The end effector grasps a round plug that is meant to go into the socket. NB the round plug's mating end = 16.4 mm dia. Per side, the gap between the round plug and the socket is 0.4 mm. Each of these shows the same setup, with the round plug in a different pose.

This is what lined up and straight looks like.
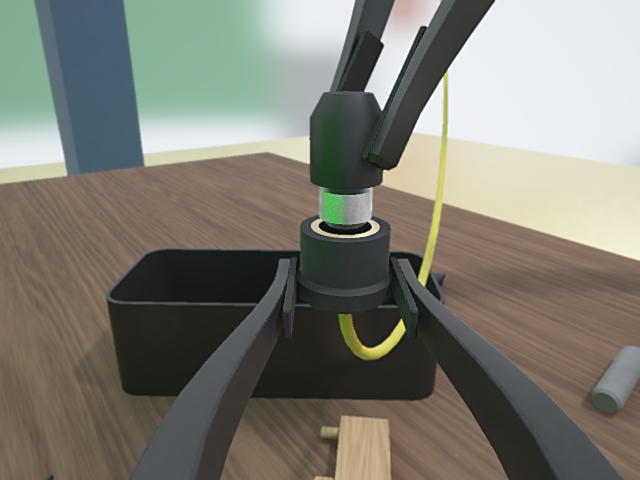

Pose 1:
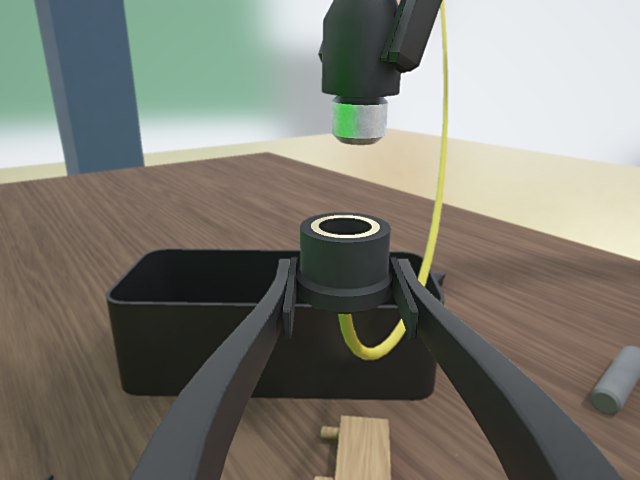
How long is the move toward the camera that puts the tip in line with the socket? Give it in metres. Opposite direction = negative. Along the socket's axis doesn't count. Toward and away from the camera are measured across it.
0.0007
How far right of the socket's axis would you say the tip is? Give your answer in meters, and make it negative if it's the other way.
0.0033
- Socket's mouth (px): (345, 226)
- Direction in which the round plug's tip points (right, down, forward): [-0.02, 0.92, 0.40]

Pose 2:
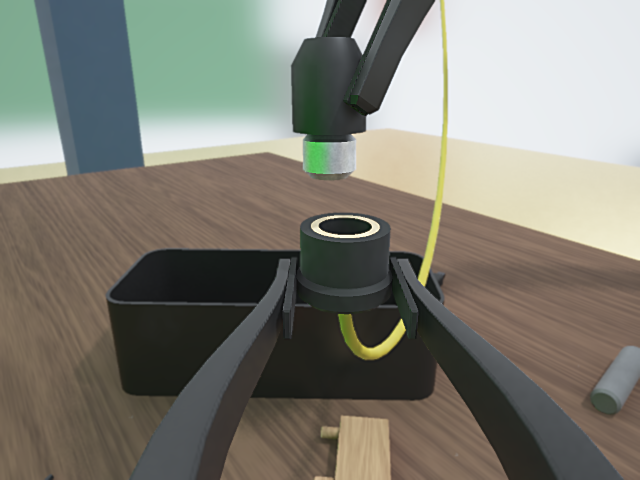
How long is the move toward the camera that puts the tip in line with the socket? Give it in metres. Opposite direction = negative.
0.0027
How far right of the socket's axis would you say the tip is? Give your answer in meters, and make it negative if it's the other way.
-0.0052
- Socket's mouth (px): (345, 226)
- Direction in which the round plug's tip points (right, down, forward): [0.01, 0.95, 0.32]

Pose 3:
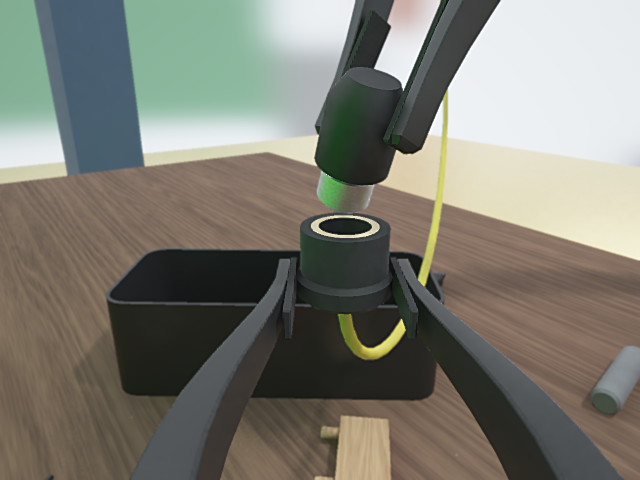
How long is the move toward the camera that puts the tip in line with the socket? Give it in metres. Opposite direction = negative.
-0.0010
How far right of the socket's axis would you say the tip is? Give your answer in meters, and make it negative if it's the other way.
-0.0014
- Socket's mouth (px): (345, 226)
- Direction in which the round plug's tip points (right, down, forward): [-0.19, 0.76, 0.62]

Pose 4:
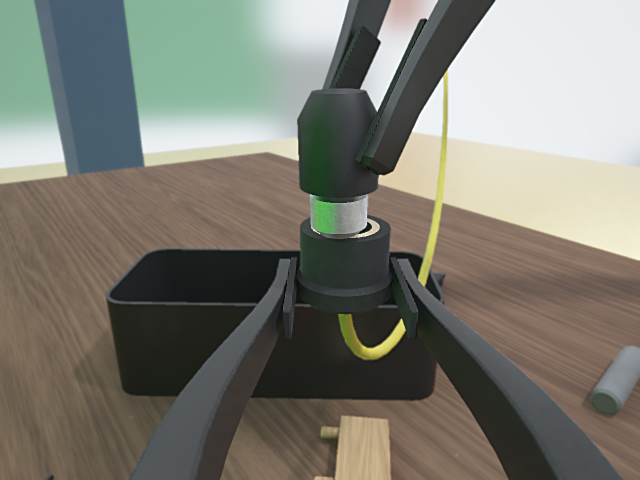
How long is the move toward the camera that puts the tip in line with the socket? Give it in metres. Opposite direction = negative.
-0.0111
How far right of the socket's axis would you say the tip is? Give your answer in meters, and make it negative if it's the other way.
-0.0020
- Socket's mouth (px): (345, 226)
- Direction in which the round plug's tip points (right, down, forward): [0.01, 0.92, 0.39]
